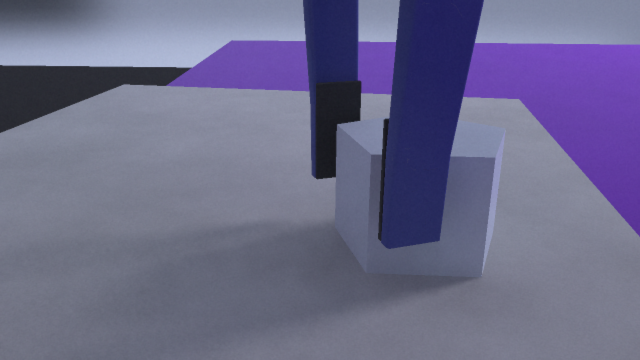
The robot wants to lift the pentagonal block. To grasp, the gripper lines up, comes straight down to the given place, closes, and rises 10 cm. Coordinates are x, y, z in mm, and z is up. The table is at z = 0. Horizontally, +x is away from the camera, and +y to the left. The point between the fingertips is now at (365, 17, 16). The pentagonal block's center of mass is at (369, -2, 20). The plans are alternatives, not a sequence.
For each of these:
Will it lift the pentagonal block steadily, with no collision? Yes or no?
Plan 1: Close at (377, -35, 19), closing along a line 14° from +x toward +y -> No
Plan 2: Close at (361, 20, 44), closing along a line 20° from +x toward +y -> No
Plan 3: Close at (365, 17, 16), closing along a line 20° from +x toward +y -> Yes
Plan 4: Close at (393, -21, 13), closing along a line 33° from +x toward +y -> No
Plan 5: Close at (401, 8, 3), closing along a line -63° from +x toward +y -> No
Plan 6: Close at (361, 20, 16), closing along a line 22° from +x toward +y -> Yes
